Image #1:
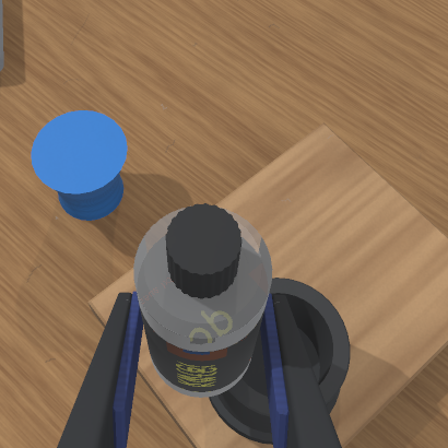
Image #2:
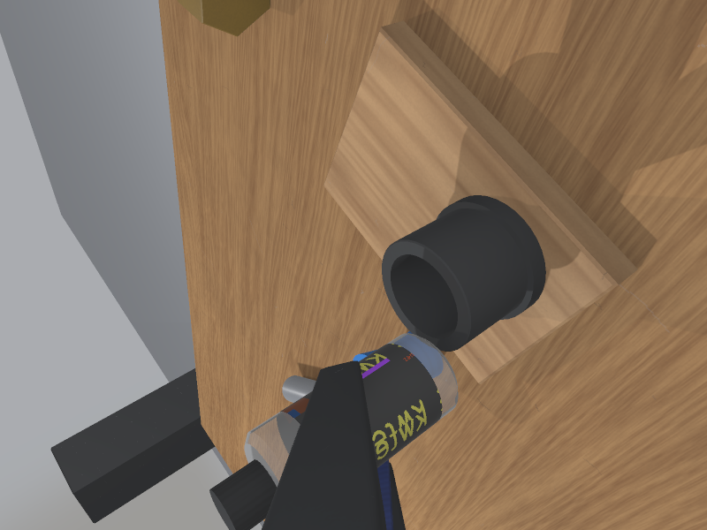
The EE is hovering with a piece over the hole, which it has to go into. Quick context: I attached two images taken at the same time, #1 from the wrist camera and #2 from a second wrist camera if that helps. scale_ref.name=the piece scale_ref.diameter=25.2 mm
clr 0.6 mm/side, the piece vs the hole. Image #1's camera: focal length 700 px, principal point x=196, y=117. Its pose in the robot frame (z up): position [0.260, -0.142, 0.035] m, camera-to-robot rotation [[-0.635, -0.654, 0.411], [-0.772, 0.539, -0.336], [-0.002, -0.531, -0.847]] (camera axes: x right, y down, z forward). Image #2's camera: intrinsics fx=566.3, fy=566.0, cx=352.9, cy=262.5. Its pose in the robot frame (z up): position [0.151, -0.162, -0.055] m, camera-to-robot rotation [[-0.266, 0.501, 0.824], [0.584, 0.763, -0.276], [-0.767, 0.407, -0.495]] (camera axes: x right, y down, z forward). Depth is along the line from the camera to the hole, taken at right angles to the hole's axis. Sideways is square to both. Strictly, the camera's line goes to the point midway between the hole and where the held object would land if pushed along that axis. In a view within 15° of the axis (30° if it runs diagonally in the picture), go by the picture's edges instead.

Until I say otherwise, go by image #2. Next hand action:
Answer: Shift the piece 17.9 mm up in the image and 9.5 mm closer to the camera. Then guide it straight in.
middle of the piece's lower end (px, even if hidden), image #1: x=201, y=344
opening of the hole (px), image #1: x=281, y=344
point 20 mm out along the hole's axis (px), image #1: x=289, y=321
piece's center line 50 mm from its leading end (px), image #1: x=202, y=273
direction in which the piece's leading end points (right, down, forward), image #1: [0.00, 0.54, 0.84]
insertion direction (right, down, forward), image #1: [0.00, 0.53, 0.85]
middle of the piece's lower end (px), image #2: x=429, y=369
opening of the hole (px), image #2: x=422, y=297
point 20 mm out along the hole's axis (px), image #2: x=368, y=330
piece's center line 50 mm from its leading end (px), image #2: x=284, y=471
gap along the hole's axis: 5.4 mm
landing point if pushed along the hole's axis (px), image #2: x=442, y=359
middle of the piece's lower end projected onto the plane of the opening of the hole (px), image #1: x=200, y=350
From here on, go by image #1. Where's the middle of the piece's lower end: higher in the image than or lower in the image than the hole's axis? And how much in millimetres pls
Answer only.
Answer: lower, 1.5 mm
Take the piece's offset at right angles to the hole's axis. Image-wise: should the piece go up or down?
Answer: Up
